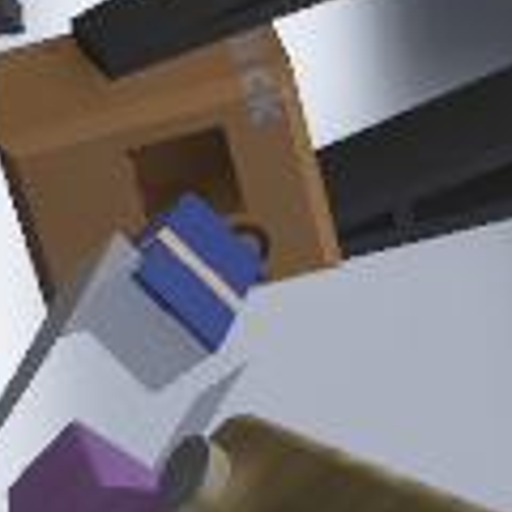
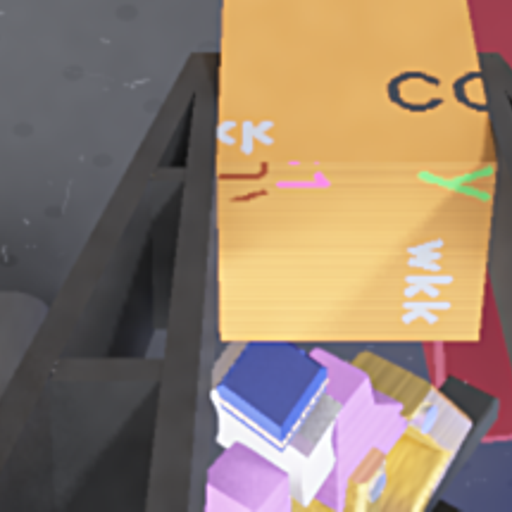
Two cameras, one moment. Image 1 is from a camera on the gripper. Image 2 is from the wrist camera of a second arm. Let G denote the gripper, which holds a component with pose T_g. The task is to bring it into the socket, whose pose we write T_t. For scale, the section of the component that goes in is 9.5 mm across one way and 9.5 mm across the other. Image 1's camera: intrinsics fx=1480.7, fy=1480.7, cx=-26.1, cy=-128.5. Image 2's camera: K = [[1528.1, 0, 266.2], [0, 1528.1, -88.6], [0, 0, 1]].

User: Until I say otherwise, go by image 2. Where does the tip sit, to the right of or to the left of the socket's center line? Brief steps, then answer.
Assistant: Tip at (272, 376), socket at (313, 252)
Gap along the axis ≈ 20.6 mm
Pushed straight in, it lands at (272, 248)
Its miss has a component of 41.5 px to the left
Scale that way ≈ 9.11 px/mm
Offset = 41.5 / 9.11 = 4.6 mm
=> Left
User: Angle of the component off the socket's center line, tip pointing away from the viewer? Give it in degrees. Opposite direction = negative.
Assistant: -29
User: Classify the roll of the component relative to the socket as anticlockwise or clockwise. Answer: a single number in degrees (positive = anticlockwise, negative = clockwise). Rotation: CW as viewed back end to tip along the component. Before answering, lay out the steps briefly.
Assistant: Across its tip, its midline runs from (243, 355) to (301, 397)
Matched to the socket, that would run from (236, 376) to (307, 375)
So it's rolled about 36° anticlockwise
=> +36
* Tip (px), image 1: (197, 244)
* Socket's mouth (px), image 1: (186, 180)
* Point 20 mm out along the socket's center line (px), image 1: (215, 280)
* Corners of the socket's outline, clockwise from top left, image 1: (125, 150), (223, 124), (246, 211), (151, 236)
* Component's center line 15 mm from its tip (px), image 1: (138, 346)
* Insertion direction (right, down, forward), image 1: [0.00, -0.28, 0.96]
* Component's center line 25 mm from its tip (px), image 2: (274, 416)
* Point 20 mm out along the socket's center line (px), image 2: (311, 377)
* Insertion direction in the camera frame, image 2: [0.00, -0.85, -0.53]
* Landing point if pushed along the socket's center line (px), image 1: (170, 145)
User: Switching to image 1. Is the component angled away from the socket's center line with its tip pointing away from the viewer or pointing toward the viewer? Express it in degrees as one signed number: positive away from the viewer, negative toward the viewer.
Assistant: -1
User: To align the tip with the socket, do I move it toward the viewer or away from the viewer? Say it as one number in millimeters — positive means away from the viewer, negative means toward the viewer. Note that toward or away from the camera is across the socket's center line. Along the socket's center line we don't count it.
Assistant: +4.5
